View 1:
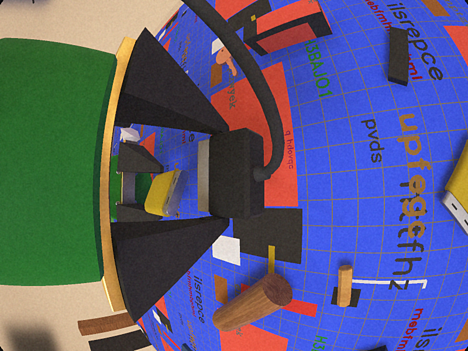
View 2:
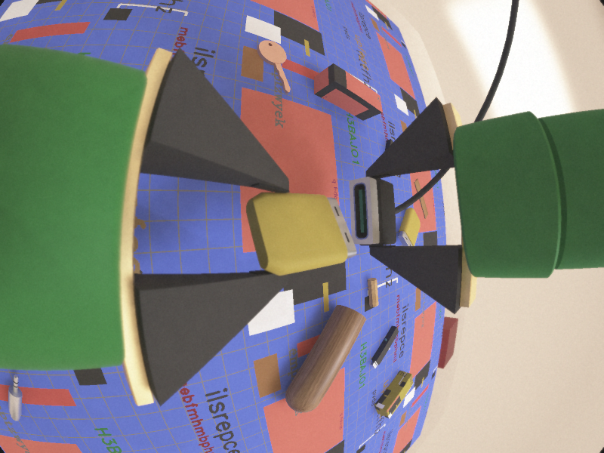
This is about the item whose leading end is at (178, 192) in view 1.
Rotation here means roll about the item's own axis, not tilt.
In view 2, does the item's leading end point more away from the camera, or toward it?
Away
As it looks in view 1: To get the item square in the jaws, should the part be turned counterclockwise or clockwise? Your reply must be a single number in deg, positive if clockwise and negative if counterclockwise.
-23
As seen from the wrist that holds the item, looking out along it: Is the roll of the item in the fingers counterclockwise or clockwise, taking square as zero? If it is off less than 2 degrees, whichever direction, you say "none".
Counterclockwise
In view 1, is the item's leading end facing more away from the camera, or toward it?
Toward
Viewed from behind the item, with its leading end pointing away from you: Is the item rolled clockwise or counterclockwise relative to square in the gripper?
Counterclockwise
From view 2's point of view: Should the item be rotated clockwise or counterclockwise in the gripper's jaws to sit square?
Clockwise
